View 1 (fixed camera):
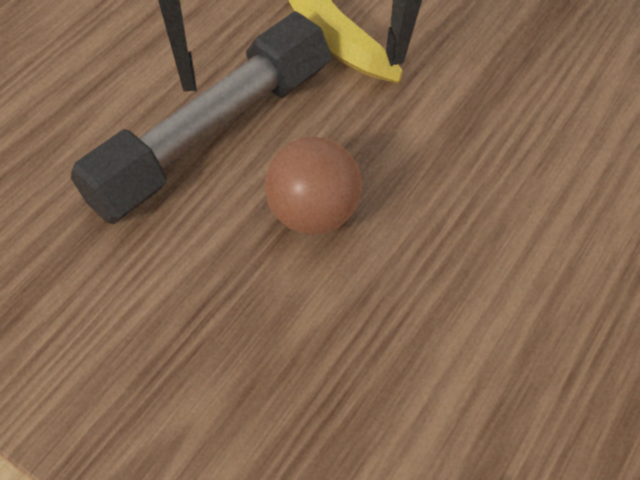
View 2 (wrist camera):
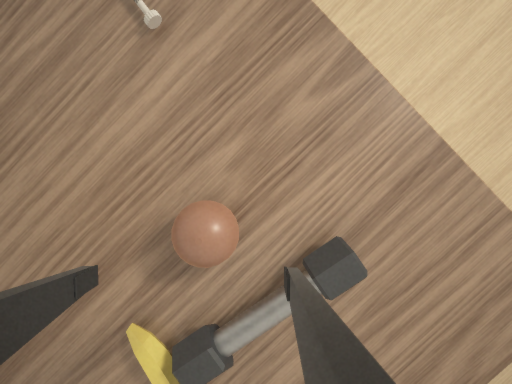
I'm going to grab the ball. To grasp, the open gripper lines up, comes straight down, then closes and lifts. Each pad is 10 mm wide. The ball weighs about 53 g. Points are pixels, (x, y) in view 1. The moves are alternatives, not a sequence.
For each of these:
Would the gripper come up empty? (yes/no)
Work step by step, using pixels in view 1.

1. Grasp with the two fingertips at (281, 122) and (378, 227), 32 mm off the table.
Way in: clear.
The fingers overlap it by 23 mm from their tips.
Width at the pads: 52 mm
Once gripped, the pads press on it about 15° from head-on.
Weight: about 53 g
Center of mass: (313, 185), 10 mm horizontally from the middle of where it's gripped
The pads can hold that.
Answer: no

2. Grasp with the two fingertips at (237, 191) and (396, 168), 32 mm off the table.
Way in: clear.
The fingers overlap it by 23 mm from their tips.
Width at the pads: 53 mm
Once gripped, the pads press on it about 10° from head-on.
Weight: about 53 g
Center of mass: (313, 185), 1 mm horizontally from the middle of where it's gripped
The pads can hold that.
Answer: no

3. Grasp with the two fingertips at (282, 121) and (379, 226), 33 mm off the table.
Way in: clear.
The fingers overlap it by 21 mm from their tips.
Width at the pads: 51 mm
Once gripped, the pads press on it about 15° from head-on.
Weight: about 53 g
Center of mass: (313, 185), 11 mm horizontally from the middle of where it's gripped
The pads can hold that.
Answer: no
